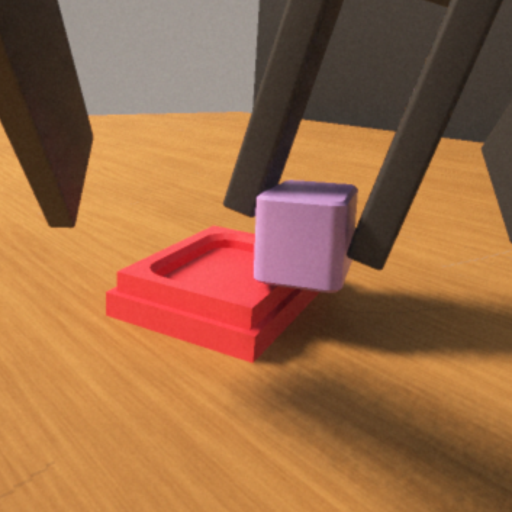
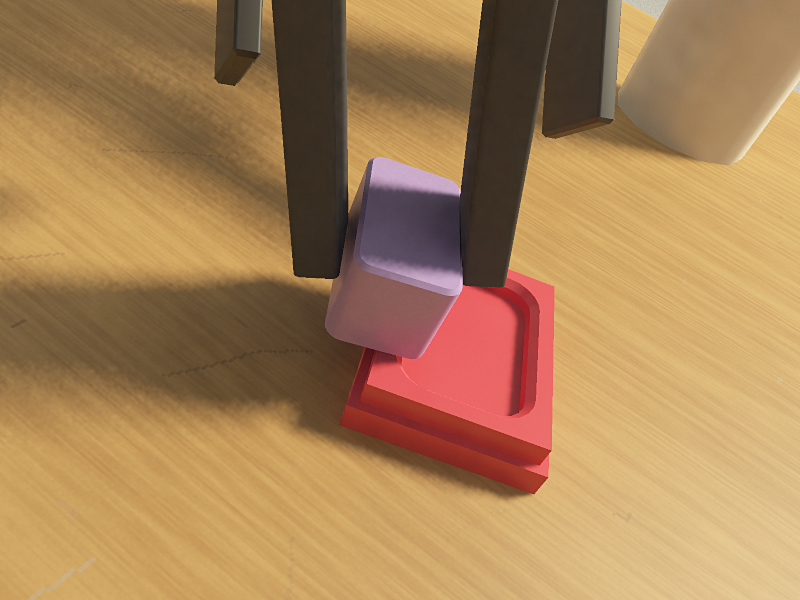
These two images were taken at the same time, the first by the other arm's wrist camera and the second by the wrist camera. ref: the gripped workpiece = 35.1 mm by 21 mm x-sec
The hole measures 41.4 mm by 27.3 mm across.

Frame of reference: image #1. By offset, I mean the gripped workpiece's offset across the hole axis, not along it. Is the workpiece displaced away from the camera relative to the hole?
No
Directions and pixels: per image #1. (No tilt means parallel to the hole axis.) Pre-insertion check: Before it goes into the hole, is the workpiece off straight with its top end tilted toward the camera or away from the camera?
Its top end is tilted 4° away from the camera.
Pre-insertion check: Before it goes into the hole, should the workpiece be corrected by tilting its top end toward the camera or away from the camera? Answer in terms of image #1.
Its top end should be tilted 4° toward the camera.
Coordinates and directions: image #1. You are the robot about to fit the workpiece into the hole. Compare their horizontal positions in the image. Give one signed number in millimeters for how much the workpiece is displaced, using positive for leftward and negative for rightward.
-21 mm
